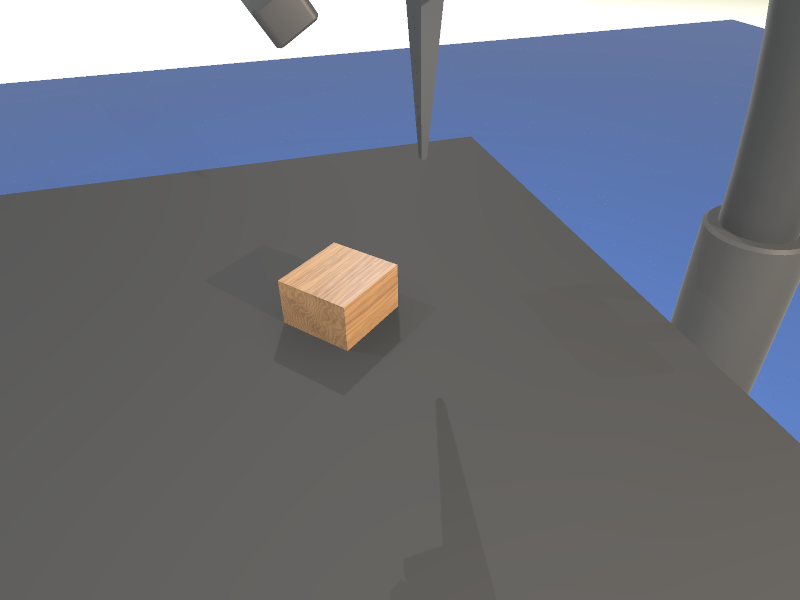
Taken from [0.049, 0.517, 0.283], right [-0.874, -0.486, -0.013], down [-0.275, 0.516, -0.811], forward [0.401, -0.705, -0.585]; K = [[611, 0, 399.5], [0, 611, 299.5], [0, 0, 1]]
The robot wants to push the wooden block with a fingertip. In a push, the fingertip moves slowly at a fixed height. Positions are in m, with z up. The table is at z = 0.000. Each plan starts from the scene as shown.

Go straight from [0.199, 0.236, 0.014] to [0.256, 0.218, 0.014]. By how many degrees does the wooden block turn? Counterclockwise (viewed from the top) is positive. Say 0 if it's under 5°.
0

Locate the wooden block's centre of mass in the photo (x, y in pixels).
[340, 293]

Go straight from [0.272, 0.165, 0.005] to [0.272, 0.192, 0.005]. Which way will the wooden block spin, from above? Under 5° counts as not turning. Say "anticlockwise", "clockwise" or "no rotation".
no rotation
